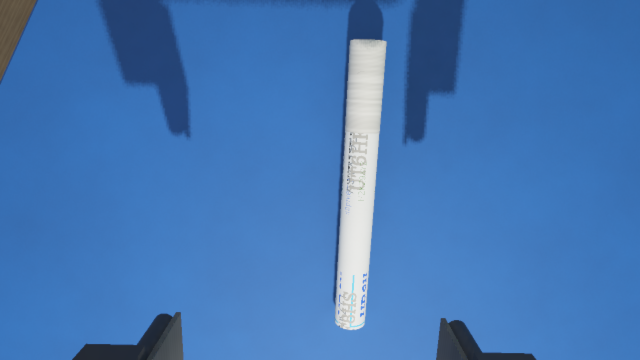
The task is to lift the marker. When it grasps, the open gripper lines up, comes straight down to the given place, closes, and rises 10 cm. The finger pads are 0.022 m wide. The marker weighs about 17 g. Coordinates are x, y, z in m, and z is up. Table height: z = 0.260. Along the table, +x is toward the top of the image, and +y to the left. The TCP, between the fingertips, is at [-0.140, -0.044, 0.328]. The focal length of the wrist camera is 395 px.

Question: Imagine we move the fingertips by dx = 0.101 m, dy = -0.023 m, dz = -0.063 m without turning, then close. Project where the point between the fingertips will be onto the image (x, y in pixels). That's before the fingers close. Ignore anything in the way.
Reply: [362, 60]

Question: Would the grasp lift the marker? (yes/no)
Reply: yes

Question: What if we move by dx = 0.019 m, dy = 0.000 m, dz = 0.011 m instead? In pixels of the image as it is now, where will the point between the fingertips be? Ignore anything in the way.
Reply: [309, 310]
